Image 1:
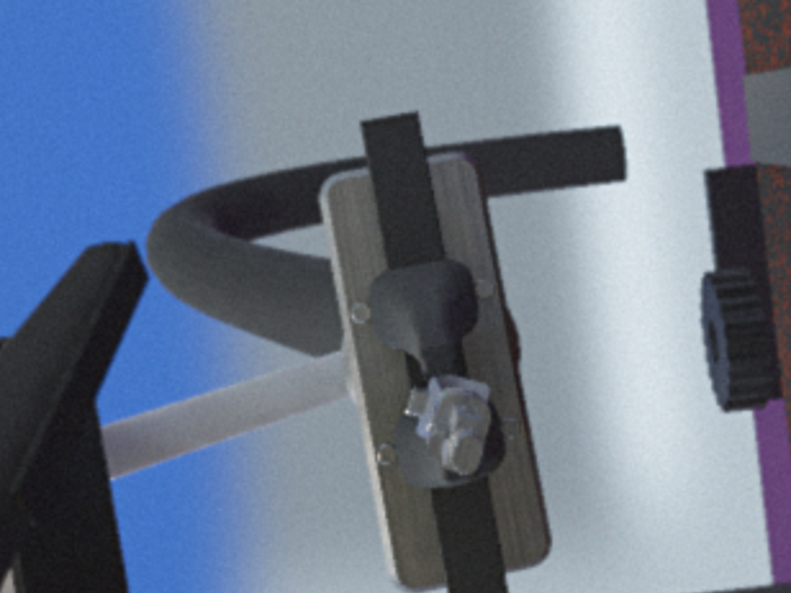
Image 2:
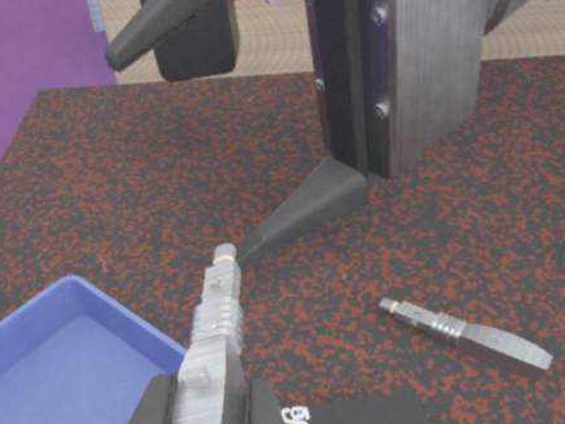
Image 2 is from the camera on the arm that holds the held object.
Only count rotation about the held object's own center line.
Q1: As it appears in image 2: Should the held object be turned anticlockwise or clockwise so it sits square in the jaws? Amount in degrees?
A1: 26° clockwise
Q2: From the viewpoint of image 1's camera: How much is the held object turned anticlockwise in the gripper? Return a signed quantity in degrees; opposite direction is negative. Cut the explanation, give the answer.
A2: -26
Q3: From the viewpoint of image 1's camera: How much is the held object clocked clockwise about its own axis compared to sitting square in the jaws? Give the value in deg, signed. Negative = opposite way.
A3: 26
